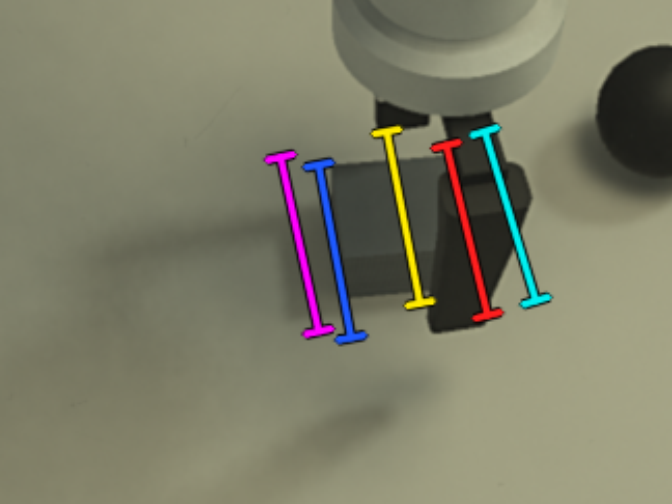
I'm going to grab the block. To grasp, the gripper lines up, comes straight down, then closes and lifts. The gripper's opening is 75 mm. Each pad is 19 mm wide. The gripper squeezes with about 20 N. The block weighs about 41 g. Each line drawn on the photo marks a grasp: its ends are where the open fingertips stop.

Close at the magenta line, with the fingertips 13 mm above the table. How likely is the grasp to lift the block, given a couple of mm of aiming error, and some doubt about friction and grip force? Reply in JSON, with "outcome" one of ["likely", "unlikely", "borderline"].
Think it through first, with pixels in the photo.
Open fingertips: [280, 157] and [318, 331]
Way in: clear.
Between the pads: nothing. They close 3 mm to the side of it.
Answer: {"outcome": "unlikely"}
